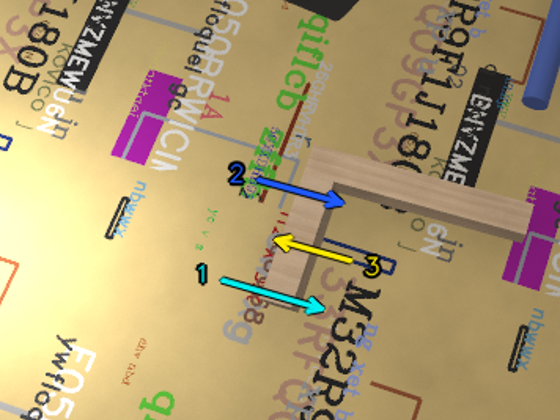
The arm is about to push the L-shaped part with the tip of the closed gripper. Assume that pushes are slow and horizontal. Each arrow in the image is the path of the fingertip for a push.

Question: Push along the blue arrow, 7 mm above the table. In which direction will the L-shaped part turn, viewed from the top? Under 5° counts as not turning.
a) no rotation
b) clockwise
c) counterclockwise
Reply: a

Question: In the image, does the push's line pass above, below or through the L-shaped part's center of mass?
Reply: Through it

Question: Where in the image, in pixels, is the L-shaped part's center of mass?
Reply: (376, 211)

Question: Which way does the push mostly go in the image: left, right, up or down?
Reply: right
